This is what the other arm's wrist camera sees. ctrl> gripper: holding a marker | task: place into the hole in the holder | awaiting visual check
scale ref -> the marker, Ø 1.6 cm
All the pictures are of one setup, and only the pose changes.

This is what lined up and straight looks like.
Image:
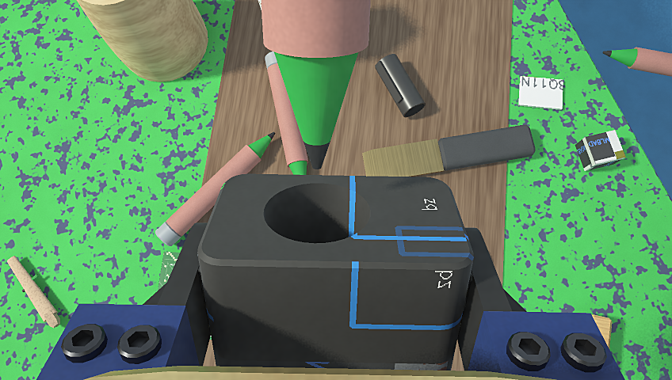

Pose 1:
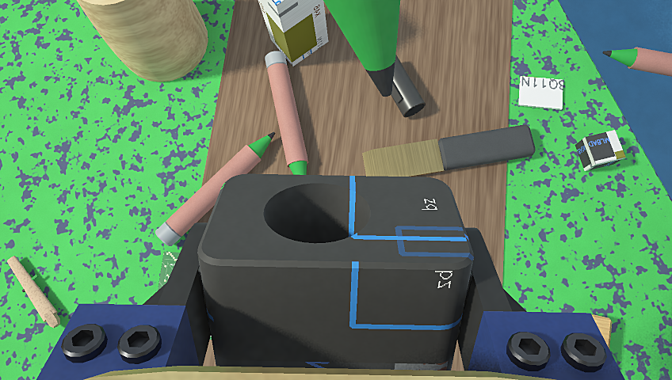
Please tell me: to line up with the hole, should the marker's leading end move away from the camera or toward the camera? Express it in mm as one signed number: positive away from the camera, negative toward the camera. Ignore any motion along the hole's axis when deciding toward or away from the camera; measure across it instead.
2.4
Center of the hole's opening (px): (317, 210)
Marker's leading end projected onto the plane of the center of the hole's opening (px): (377, 220)
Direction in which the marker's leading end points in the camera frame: [0.26, 0.74, 0.62]

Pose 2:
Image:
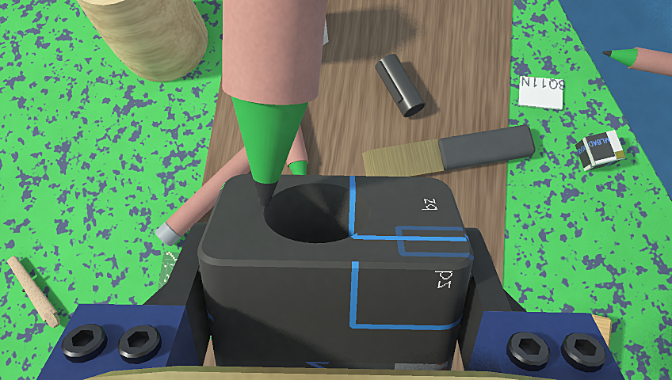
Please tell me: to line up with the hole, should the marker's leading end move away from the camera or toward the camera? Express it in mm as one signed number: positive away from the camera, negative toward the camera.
-2.5
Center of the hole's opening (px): (317, 210)
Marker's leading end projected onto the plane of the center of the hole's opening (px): (264, 205)
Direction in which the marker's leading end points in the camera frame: [-0.11, 0.89, 0.44]

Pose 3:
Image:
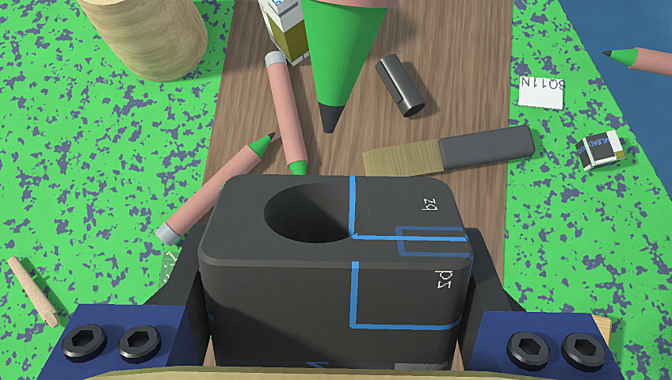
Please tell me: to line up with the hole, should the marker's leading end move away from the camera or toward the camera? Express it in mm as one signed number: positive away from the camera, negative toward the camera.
-0.8
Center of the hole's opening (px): (317, 210)
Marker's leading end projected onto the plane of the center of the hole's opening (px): (327, 208)
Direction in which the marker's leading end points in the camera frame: [-0.12, 0.87, 0.48]

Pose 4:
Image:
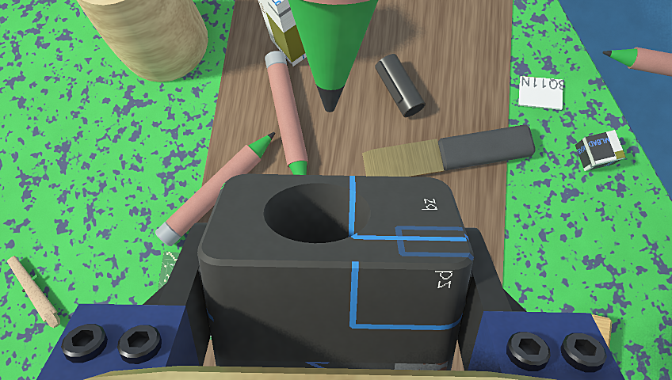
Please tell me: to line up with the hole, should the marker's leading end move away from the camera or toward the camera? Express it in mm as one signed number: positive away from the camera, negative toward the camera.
1.4
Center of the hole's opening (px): (317, 210)
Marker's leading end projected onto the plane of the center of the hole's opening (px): (328, 214)
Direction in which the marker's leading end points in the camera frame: [-0.03, 0.68, 0.73]

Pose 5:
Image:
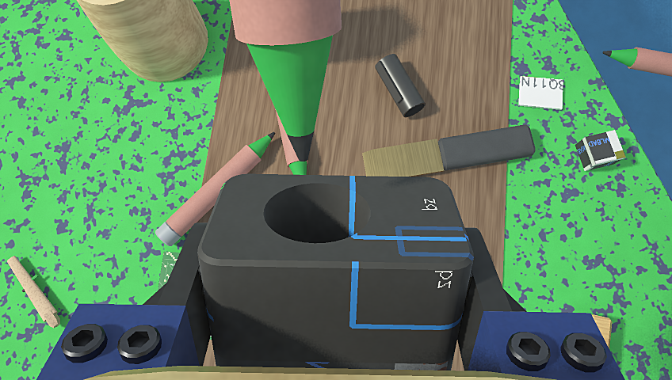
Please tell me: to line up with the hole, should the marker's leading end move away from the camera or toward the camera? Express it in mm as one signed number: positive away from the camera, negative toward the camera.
0.4
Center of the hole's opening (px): (317, 210)
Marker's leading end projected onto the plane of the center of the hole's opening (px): (304, 211)
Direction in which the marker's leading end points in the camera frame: [0.07, 0.86, 0.51]
